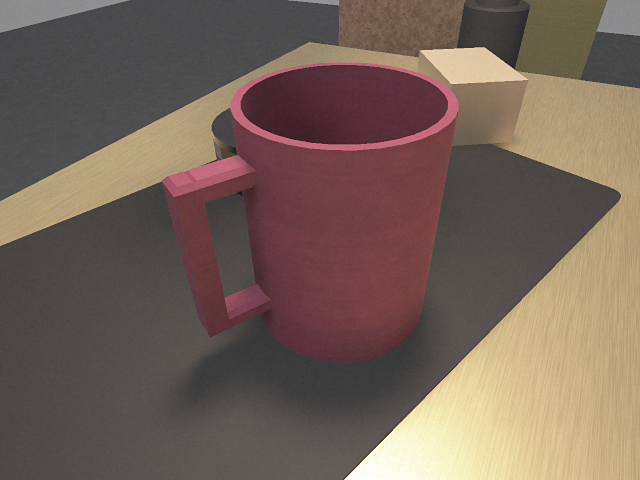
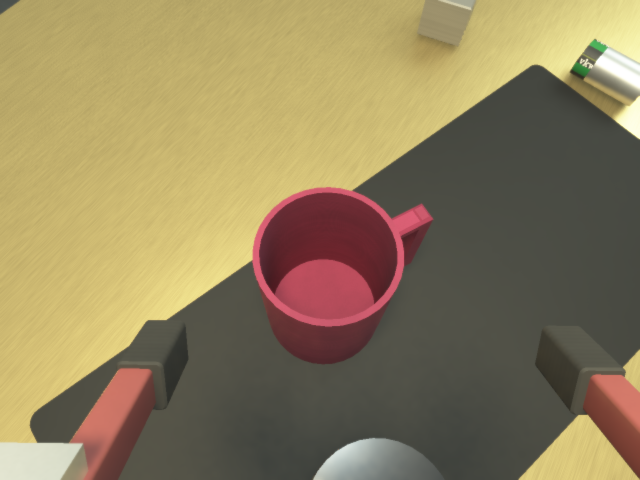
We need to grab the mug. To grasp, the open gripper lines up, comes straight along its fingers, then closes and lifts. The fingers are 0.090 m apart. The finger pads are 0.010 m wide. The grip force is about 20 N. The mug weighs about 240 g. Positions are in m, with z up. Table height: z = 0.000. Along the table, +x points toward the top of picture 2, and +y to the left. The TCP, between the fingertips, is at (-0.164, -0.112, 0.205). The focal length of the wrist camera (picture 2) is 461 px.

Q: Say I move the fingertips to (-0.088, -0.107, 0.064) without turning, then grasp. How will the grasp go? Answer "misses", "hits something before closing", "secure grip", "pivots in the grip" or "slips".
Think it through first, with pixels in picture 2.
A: Open fingertips: (250, 270) and (399, 272)
Their height above the table: 0.064 m
Way in: clear.
The fingers overlap it by 0.057 m from their tips.
Width at the pads: 0.078 m
Once gripped, the pads press on it head-on.
Weight: about 240 g
Center of mass: (333, 283)
The pads can hold that.
Answer: secure grip

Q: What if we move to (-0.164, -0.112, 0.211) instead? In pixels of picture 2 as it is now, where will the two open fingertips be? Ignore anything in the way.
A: (182, 335) and (548, 340)
